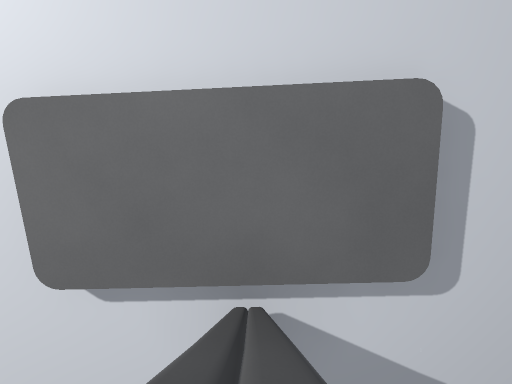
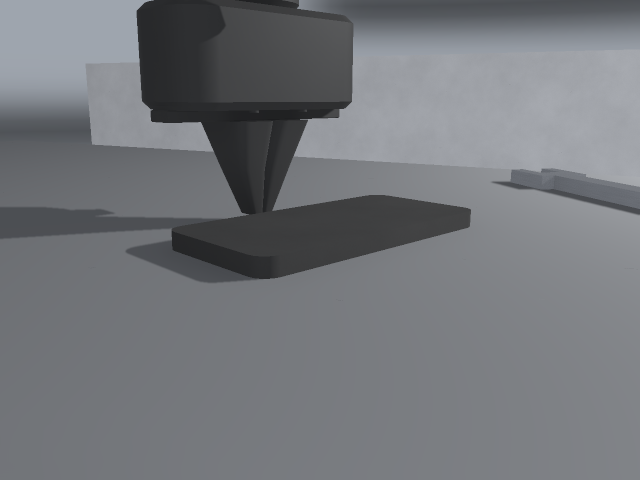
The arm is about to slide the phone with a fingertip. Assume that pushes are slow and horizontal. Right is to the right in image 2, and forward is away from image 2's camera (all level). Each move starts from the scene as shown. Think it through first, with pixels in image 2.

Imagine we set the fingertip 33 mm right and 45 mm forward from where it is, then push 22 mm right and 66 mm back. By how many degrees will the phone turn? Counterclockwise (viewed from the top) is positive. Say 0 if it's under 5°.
Center of mass: [333, 227]
Path: [313, 201] to [351, 222]
Looking along the push, its line passes 14 mm left of the center of mass.
Pushing on the left turns it clockwise.
Answer: -14

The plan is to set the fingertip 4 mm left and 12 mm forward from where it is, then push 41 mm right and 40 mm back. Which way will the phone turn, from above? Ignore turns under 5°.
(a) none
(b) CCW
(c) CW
Center of mass: [333, 227]
Path: [252, 209] to [319, 223]
The line of the push goes through the center of mass.
That leaves almost no lever to turn it.
Answer: a

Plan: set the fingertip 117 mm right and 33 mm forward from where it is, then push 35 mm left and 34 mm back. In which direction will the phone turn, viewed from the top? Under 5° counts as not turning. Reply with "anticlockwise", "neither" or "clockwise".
Center of mass: [333, 227]
Path: [444, 204] to [397, 214]
Looking along the push, its line passes 1 mm left of the center of mass.
That leaves almost no lever to turn it.
Answer: neither
